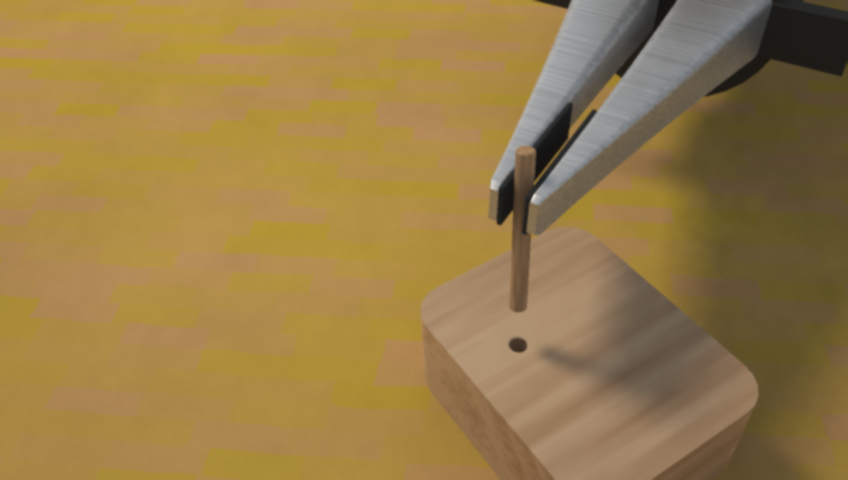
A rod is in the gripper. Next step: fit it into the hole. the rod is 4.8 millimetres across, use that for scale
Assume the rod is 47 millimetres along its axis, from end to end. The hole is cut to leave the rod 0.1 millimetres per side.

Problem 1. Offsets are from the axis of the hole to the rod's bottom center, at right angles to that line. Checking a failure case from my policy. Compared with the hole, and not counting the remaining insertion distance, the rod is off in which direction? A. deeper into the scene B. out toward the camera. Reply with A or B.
A
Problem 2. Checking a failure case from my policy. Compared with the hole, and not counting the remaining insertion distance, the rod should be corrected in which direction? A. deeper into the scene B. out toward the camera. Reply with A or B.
B
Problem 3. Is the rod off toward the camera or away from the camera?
away from the camera
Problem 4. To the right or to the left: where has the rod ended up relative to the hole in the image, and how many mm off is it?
To the left, 1.0 mm
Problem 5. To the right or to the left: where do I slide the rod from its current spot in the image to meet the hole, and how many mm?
To the right, 1.0 mm
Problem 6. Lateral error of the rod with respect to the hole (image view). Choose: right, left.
Left
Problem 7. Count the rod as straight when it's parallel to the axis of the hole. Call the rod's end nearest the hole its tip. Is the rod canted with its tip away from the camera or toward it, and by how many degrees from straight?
Tip toward the camera, 11°
